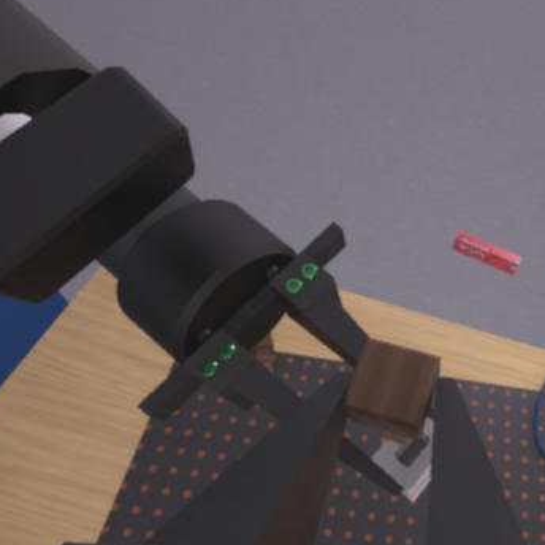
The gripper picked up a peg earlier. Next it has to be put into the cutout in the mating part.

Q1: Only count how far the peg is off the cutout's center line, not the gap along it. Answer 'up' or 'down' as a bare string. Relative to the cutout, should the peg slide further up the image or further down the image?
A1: down

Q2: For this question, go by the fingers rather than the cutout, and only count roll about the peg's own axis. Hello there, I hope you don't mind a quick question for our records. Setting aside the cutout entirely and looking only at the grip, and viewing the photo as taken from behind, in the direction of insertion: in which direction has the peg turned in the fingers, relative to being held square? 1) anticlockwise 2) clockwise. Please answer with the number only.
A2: 2

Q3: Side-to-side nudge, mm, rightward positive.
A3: 2 mm

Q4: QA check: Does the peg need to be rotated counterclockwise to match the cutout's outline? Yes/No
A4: No

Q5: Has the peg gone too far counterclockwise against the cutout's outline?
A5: Yes

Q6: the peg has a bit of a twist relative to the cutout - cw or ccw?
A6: ccw
